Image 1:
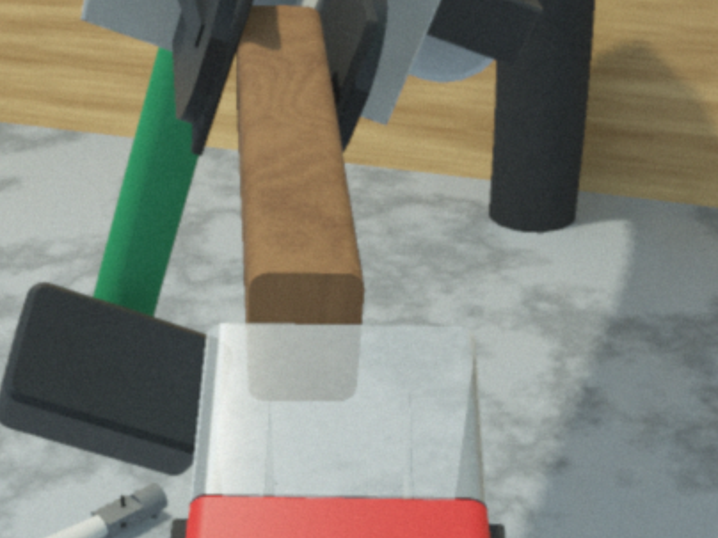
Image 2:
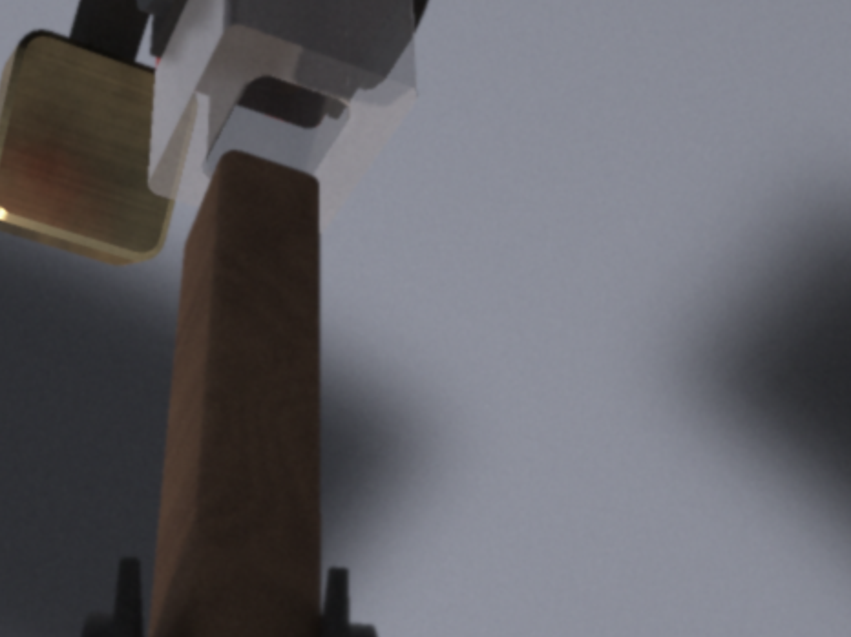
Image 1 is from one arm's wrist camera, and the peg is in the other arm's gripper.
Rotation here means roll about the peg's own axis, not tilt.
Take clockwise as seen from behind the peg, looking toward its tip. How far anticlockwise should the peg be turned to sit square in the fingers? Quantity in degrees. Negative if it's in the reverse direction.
18.2

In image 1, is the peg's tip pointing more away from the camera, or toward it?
toward

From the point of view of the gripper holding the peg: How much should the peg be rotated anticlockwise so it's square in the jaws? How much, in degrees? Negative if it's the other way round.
18.2

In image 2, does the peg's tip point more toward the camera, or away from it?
away

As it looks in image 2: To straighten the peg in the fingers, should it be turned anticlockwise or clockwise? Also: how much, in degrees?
18.2° anticlockwise

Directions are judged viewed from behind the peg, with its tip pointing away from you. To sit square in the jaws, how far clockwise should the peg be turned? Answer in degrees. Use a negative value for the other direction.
-18.2
